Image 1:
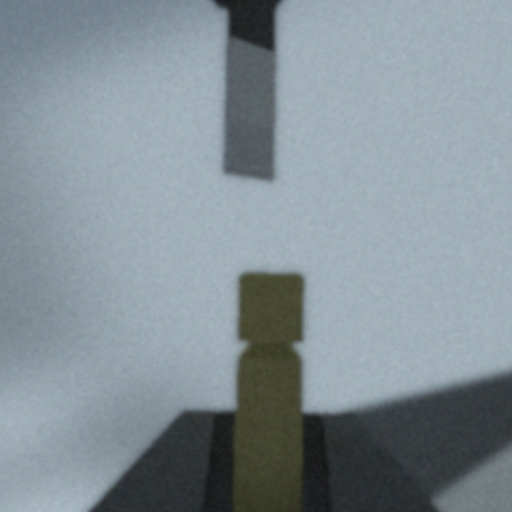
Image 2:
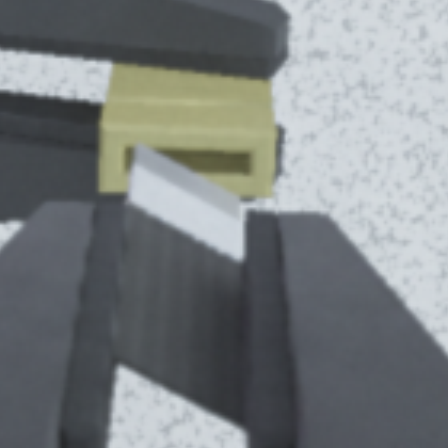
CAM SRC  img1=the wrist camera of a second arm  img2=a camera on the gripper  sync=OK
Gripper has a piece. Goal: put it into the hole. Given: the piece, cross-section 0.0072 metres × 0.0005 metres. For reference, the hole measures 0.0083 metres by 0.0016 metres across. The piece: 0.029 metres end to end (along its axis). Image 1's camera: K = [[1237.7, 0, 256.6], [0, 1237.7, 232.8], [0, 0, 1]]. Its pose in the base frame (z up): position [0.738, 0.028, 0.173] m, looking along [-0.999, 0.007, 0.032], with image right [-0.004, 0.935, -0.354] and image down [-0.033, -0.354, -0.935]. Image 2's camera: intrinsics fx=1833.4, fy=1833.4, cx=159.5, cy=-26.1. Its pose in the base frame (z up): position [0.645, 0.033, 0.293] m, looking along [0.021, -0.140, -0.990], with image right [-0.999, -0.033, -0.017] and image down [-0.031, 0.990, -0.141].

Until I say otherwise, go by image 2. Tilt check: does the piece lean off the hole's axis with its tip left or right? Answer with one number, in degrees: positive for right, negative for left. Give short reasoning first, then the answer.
Tip at x=186, y=173
20 mm back along its center line: x=181, y=308
If it were straight, that would be at x=181, y=308
The difference has a component of 0.0 px left
At about 19.68 px/mm, that's 0.0 / 19.68 = 0.0 mm
Its back end leans asin(0.0 / 20) = 0° that way
Answer: 0

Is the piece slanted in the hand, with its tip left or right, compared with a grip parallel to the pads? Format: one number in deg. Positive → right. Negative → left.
0

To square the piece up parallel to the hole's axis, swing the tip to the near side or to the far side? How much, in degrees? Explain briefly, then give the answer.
Tip at x=186, y=173
20 mm back along its center line: x=181, y=308
If it were straight, that would be at x=181, y=308
The difference has a component of 0.0 px to the near side
At about 18.25 px/mm, that's 0.0 / 18.25 = 0.0 mm
Its back end leans asin(0.0 / 20) = 0° that way
Answer: 0°

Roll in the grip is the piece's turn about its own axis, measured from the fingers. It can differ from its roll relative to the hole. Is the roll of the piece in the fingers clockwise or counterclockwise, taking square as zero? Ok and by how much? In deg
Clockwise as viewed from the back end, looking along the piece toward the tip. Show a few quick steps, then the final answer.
Across its tip, its midline runs from x=135, y=145 to x=237, y=201
Square in the fingers, that would run from x=128, y=171 to x=245, y=175
So it's rolled about 28° clockwise
Answer: 28° clockwise

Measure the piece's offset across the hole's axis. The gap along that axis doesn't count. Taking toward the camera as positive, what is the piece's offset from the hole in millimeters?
1.8 mm

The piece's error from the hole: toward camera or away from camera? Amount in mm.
Toward camera, 1.8 mm.

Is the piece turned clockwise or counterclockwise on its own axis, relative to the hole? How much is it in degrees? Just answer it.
28° clockwise

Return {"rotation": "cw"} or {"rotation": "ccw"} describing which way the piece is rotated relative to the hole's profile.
{"rotation": "cw"}
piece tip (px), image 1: x=249, y=178
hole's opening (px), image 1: x=271, y=271
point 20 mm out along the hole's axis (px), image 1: x=276, y=5
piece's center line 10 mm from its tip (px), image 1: x=252, y=45
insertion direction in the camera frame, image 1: [-0.02, 1.00, -0.03]
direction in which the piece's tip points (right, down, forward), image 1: [-0.02, 1.00, -0.03]
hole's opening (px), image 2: x=187, y=162
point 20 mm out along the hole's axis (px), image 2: x=182, y=286
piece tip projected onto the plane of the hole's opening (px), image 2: x=188, y=136
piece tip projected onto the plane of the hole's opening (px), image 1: x=247, y=271
